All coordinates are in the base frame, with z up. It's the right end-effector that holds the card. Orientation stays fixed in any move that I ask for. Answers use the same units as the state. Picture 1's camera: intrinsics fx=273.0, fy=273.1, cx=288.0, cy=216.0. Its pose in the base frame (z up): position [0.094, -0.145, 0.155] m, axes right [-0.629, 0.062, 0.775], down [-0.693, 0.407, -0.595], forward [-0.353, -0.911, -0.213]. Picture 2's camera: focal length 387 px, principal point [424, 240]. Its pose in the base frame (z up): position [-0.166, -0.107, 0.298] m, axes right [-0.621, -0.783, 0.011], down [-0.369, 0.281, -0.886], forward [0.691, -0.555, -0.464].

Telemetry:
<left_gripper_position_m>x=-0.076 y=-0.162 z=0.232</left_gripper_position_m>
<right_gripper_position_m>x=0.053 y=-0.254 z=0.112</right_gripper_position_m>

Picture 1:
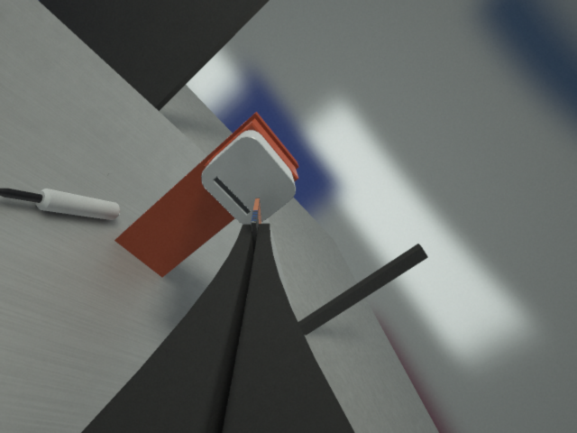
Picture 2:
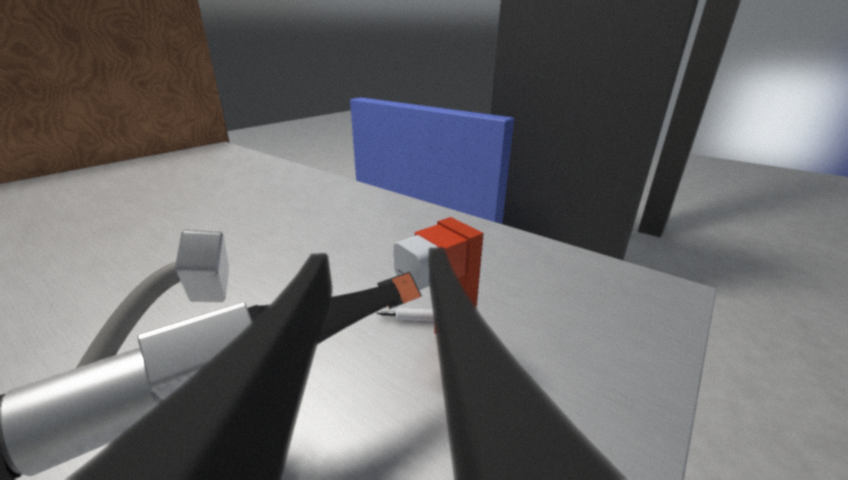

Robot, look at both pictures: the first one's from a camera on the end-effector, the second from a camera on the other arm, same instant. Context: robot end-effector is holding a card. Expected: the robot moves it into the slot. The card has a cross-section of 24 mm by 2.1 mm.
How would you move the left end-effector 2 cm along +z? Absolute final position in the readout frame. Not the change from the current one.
x=-0.076 y=-0.162 z=0.252
